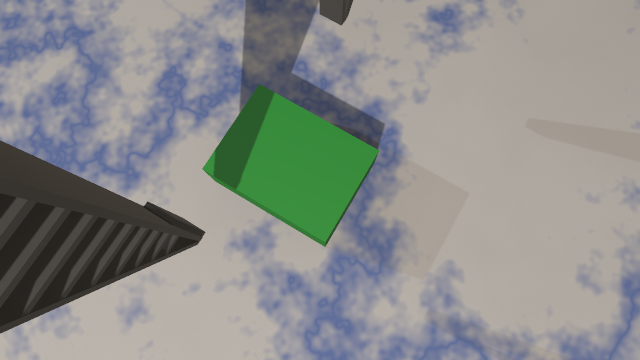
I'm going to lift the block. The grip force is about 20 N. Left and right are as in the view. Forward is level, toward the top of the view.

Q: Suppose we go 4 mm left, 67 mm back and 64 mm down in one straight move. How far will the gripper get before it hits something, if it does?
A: About 43 mm
